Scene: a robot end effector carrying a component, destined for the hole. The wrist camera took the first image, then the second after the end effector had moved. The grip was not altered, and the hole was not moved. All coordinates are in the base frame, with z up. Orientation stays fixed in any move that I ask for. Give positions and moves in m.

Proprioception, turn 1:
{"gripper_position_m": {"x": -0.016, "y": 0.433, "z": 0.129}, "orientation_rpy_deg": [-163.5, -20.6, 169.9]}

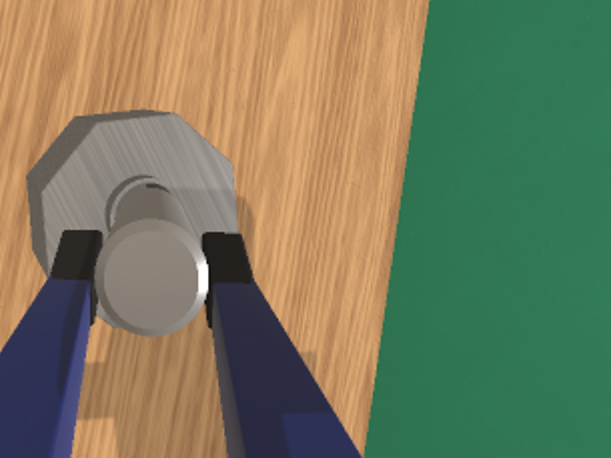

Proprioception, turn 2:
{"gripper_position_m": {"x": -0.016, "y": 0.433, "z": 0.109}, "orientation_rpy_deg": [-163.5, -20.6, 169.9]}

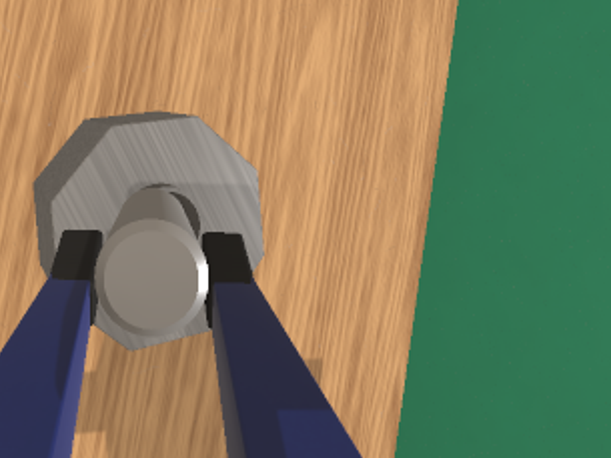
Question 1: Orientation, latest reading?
[-163.5, -20.6, 169.9]
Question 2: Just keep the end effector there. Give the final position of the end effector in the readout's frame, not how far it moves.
{"x": -0.016, "y": 0.433, "z": 0.109}
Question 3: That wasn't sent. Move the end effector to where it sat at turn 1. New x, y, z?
{"x": -0.016, "y": 0.433, "z": 0.129}
